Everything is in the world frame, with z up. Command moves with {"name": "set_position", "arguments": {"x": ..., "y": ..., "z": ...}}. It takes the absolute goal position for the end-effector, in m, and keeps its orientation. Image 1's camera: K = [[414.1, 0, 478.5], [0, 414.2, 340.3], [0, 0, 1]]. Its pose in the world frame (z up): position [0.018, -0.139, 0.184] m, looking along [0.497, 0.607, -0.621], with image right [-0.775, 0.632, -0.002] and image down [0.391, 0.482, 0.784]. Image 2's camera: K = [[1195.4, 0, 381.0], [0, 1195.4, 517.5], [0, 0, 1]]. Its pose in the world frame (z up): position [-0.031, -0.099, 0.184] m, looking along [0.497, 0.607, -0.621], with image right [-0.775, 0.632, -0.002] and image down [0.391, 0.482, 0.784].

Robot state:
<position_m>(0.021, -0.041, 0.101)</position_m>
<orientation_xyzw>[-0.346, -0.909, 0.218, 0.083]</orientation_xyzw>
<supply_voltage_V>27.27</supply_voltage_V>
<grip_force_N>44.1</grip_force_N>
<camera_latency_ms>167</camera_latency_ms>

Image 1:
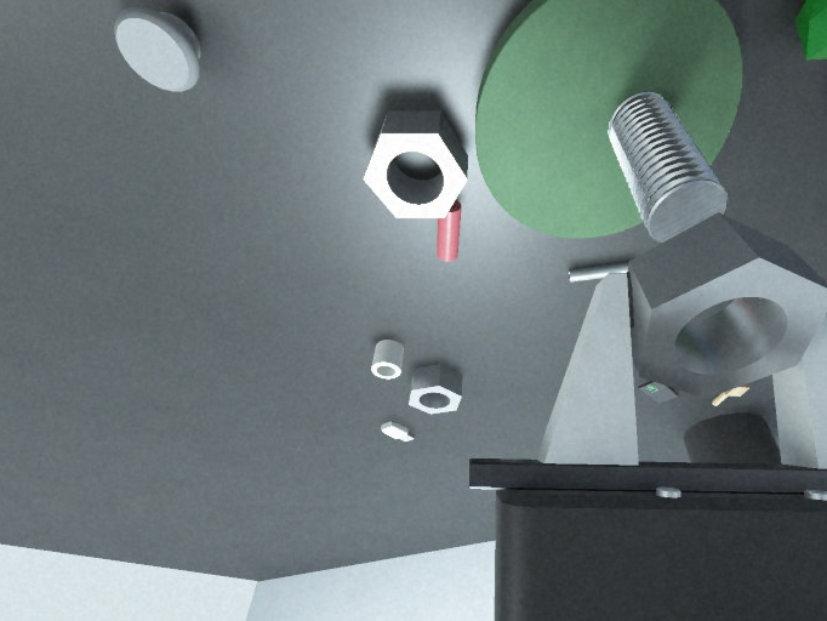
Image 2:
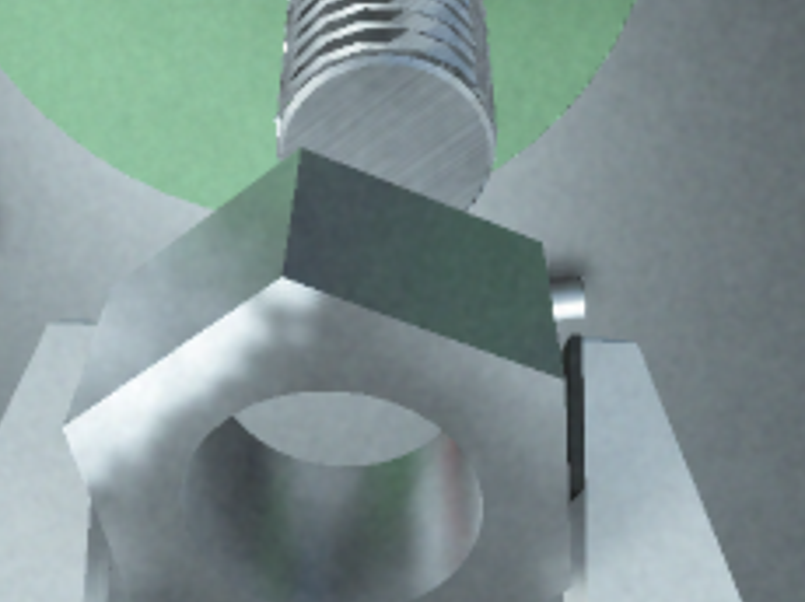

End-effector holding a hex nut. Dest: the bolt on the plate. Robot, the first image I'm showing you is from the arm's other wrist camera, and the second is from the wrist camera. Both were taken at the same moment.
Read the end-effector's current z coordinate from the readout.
0.101

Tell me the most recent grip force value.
44.1 N

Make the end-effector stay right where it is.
{"name": "set_position", "arguments": {"x": 0.021, "y": -0.041, "z": 0.101}}

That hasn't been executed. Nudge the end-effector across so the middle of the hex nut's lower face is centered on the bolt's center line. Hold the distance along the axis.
{"name": "set_position", "arguments": {"x": 0.015, "y": -0.042, "z": 0.101}}
